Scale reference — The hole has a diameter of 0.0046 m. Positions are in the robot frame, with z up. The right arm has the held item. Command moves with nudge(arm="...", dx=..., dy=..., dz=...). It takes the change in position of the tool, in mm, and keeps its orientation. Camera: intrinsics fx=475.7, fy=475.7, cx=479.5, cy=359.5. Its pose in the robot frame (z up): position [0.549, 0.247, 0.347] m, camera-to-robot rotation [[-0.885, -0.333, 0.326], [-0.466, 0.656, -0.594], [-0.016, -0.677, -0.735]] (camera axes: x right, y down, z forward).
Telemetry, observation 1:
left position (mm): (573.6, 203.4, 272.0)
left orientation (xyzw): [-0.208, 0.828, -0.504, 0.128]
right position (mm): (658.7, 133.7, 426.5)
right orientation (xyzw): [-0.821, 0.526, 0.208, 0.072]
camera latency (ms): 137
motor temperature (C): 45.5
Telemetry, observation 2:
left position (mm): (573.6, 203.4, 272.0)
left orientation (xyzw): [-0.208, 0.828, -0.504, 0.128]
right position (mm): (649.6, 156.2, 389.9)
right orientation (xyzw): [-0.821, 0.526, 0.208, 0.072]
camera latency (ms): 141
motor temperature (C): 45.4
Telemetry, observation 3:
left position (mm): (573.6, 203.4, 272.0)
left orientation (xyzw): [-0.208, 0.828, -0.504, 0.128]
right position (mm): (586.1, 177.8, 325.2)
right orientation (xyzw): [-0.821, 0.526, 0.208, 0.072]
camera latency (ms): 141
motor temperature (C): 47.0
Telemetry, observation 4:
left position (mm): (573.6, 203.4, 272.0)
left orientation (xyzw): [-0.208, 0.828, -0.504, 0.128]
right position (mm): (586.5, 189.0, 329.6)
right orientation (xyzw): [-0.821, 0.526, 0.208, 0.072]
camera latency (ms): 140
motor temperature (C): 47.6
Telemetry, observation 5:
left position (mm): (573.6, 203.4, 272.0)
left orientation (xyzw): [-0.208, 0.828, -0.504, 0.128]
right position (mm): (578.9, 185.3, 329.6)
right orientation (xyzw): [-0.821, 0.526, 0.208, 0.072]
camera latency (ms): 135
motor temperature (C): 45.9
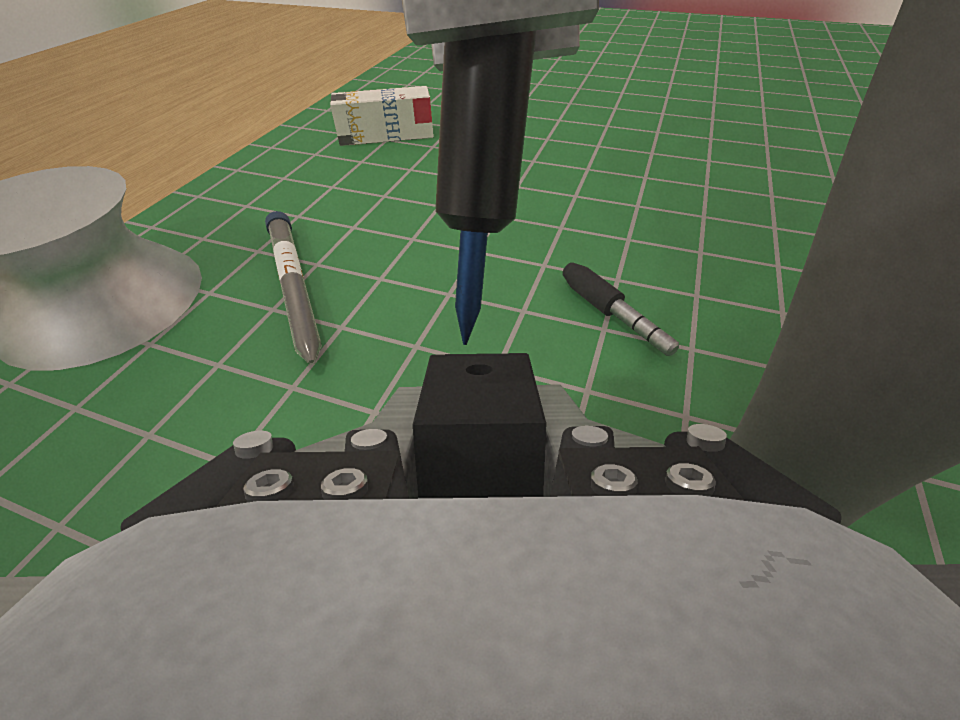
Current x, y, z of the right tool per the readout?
(578.9, 185.3, 329.6)
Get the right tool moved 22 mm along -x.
nudge(arm="right", dx=-22.0, dy=0.0, dz=0.0)
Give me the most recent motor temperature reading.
45.9 C
